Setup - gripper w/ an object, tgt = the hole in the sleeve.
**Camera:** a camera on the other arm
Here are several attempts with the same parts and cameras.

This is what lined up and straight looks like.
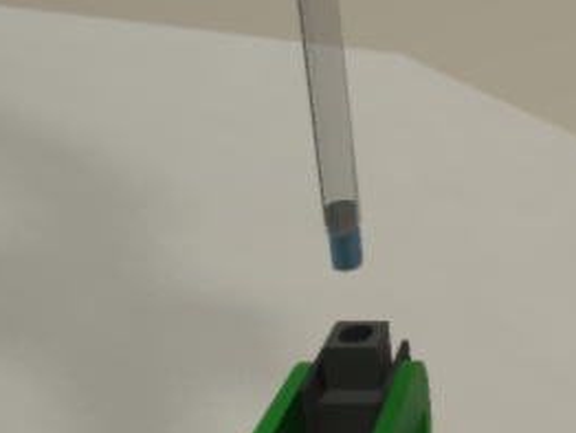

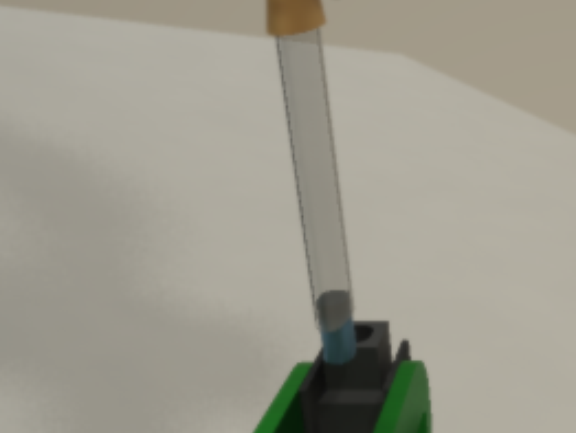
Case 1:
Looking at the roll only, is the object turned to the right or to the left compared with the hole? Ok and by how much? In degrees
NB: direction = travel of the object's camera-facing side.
2 deg left
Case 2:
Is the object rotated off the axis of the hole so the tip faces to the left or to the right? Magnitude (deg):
1 deg right
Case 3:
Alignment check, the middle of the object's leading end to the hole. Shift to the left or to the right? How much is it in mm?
2.7 mm right
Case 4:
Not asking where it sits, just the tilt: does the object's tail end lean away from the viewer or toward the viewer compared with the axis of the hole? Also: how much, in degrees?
0 deg
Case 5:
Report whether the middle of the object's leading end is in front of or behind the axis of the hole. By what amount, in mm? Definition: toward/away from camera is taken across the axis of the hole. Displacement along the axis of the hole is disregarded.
10.0 mm in front
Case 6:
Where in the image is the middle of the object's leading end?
[340, 355]

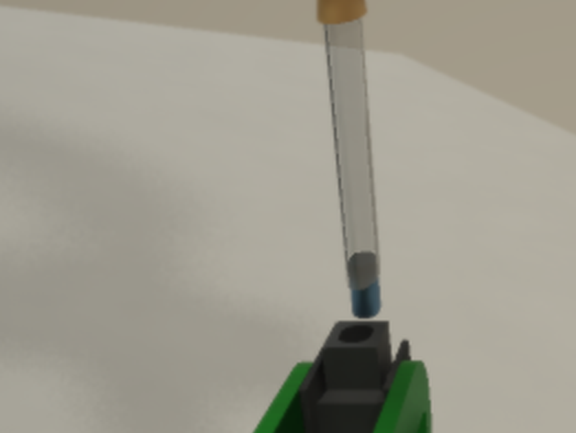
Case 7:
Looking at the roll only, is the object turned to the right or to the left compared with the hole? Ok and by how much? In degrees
1 deg left
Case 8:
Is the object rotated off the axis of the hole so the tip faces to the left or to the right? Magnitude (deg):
1 deg left
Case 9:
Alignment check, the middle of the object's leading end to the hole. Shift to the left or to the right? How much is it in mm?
2.2 mm left
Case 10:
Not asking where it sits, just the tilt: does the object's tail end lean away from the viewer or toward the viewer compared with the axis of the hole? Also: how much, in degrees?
2 deg toward
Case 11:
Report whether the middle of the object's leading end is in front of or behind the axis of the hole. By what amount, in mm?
8.6 mm behind
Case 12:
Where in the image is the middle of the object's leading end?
[367, 311]

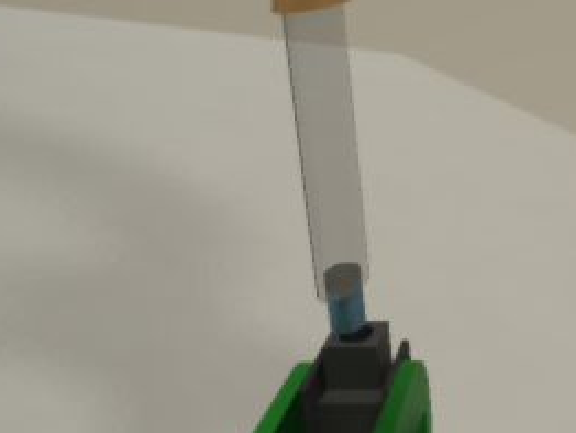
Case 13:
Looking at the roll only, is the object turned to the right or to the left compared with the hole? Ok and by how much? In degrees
21 deg left
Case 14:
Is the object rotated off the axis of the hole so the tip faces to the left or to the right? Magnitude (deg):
0 deg
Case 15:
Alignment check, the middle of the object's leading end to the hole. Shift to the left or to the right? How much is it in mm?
1.0 mm right
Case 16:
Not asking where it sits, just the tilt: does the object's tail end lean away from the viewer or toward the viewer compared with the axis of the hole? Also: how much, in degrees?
2 deg toward
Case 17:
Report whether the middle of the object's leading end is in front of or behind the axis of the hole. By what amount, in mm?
4.1 mm in front
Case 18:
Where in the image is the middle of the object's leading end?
[348, 326]

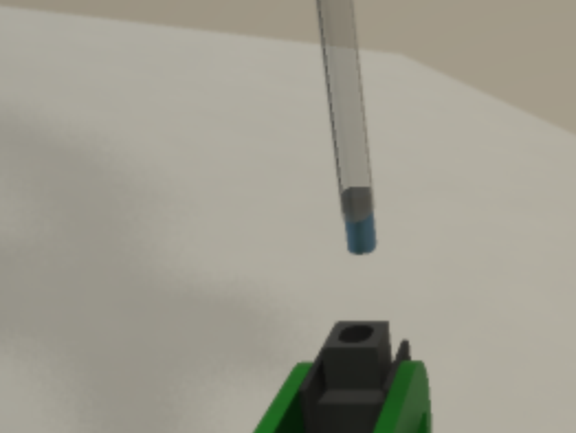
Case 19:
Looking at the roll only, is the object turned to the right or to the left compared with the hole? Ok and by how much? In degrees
3 deg right
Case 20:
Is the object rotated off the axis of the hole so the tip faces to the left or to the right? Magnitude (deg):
0 deg
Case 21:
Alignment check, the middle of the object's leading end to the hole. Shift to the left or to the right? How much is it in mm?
2.5 mm left
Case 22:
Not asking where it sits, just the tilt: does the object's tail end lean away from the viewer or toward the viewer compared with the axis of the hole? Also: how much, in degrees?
1 deg toward
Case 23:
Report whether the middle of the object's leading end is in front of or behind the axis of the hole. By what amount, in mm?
7.5 mm behind
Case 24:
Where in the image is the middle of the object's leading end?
[362, 248]

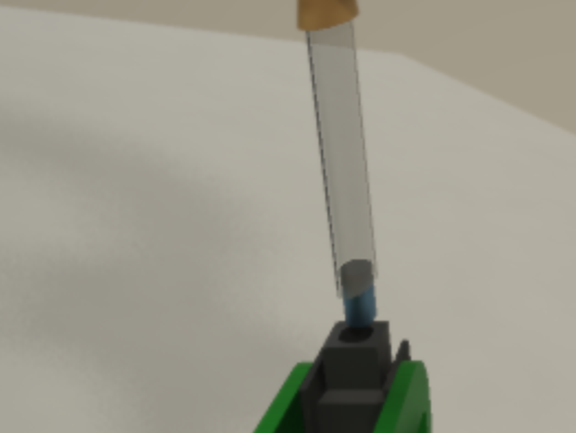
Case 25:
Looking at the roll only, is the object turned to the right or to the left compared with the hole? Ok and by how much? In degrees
11 deg left
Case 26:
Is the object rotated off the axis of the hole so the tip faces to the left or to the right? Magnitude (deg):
0 deg
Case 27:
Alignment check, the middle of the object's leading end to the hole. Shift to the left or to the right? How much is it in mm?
1.1 mm left
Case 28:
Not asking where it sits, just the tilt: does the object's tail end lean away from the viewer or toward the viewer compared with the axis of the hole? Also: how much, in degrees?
4 deg toward
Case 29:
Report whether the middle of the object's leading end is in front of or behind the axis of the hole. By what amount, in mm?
5.1 mm behind
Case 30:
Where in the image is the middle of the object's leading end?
[361, 319]

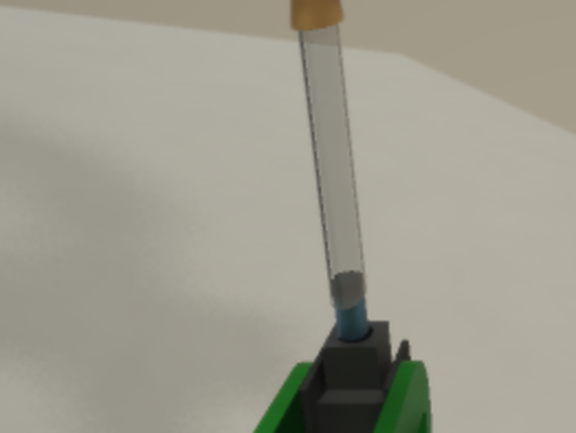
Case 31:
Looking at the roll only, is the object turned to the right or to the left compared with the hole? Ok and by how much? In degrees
1 deg left
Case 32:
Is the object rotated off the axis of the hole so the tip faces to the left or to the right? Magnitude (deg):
0 deg
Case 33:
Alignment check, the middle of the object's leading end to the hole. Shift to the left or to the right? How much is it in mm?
0.4 mm right
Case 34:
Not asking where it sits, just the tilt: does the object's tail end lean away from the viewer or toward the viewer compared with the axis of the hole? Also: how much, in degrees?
0 deg
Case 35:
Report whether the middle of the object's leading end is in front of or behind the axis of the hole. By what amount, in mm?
0.1 mm behind
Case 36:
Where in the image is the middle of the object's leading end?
[353, 333]
